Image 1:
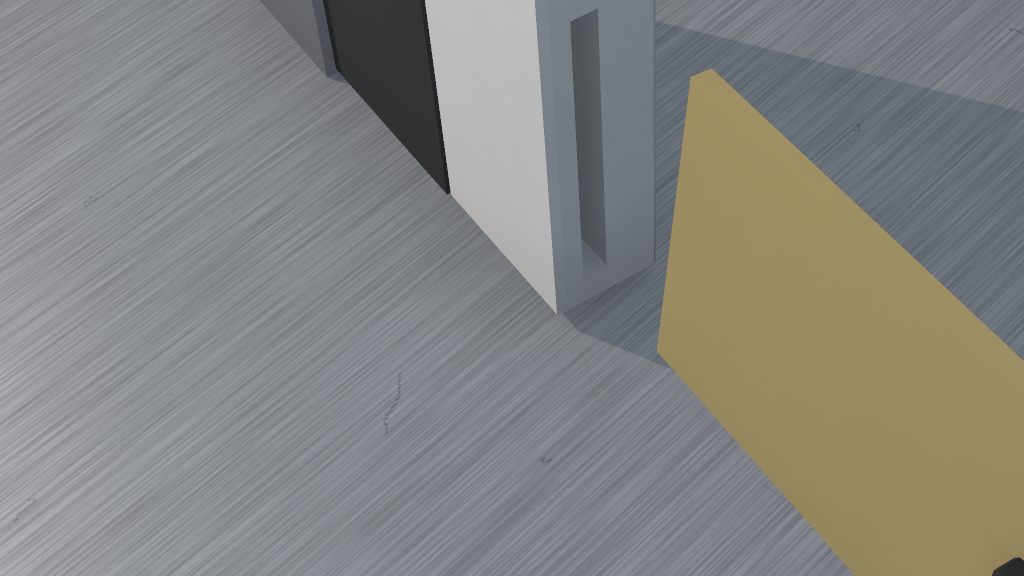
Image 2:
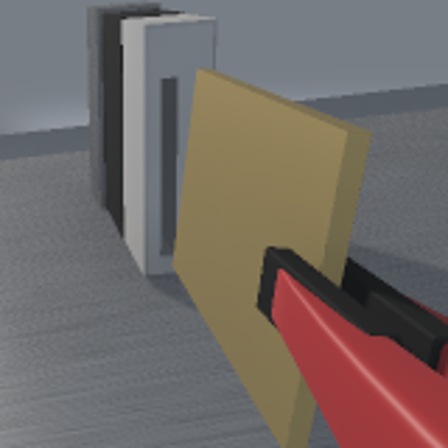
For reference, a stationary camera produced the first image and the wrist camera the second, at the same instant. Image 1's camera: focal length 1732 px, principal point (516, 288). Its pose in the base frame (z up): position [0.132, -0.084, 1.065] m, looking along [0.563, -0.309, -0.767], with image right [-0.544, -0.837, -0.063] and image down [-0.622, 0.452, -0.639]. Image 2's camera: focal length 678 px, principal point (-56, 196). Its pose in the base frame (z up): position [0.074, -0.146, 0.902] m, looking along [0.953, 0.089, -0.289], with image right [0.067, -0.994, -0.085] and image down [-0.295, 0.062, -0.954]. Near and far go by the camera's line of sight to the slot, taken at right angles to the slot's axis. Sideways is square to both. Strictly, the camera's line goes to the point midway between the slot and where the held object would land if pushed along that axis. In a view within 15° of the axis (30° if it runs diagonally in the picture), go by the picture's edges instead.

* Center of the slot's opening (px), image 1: (589, 153)
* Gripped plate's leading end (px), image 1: (681, 220)
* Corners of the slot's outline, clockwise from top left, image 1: (570, 21), (597, 8), (606, 265), (583, 278)
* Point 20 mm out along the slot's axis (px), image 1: (652, 217)
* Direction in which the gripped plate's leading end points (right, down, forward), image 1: [-0.53, -0.63, 0.57]
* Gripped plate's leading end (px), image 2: (190, 171)
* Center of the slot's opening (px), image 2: (168, 170)
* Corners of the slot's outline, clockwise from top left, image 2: (161, 78), (178, 77), (175, 255), (160, 256)
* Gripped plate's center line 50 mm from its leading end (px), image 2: (240, 221)
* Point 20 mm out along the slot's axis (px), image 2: (183, 185)
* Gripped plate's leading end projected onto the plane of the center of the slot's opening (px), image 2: (168, 151)
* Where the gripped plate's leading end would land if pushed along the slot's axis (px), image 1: (588, 126)

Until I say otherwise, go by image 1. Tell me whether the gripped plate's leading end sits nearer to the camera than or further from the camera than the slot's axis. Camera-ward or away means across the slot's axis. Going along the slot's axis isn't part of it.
Nearer

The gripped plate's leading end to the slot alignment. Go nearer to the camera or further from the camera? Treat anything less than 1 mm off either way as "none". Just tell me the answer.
Further

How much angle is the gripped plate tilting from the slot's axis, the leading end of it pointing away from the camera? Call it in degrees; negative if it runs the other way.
1

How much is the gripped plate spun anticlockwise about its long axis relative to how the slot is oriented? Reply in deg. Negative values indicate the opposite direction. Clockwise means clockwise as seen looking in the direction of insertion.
-6

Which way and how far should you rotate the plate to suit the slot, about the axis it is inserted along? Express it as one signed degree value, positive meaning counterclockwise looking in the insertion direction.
+6°

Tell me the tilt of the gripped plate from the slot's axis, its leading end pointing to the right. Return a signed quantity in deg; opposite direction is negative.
1

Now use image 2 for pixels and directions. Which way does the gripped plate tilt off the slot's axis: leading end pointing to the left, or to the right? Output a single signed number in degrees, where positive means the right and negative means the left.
1

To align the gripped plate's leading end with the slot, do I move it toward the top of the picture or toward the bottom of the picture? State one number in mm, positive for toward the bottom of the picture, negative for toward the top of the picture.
7.2

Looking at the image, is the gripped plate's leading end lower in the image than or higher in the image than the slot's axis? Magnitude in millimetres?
Higher, 7.2 mm
